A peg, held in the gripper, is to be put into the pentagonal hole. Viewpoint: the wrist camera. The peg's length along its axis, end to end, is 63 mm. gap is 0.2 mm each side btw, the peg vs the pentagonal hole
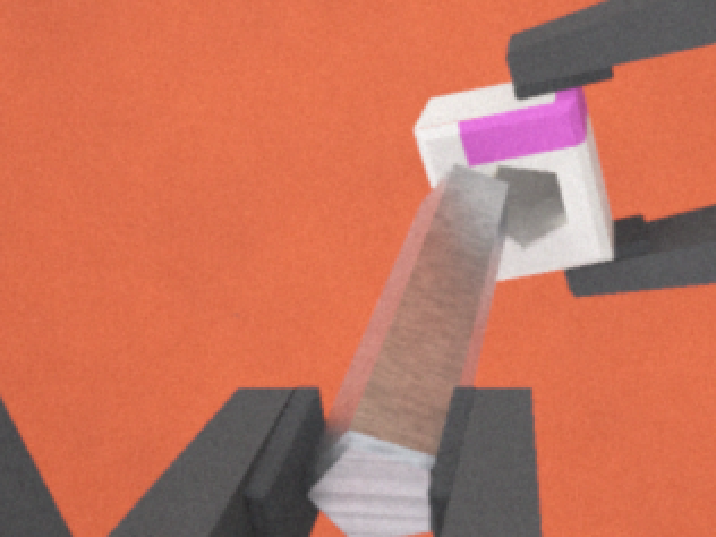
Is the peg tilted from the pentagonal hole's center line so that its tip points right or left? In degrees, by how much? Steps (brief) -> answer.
Tip at (470, 203)
50 mm back along its center line: (403, 409)
If it were straight, that would be at (403, 409)
The difference has a component of 0.0 px left
At about 10.16 px/mm, that's 0.0 / 10.16 = 0.0 mm
Its tail end leans asin(0.0 / 50) = 0° that way
=> 0°

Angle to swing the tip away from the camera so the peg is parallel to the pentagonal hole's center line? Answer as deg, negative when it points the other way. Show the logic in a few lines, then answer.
If it were straight, the peg would be seen about 26° from end-on
It's seen about 26° from end-on
Its tail end leans 26 - 26 = 0°
=> 0

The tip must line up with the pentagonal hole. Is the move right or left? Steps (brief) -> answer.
Tip at (470, 203), pentagonal hole at (525, 206)
Gap along the axis ≈ 2.0 mm
Pushed straight in, it lands at (471, 198)
Its miss has a component of 53.8 px left
Scale that way ≈ 6.69 px/mm
Offset = 53.8 / 6.69 = 8.0 mm
=> right

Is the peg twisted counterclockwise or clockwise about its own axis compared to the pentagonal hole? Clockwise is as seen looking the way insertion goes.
clockwise
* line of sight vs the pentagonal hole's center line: 25°
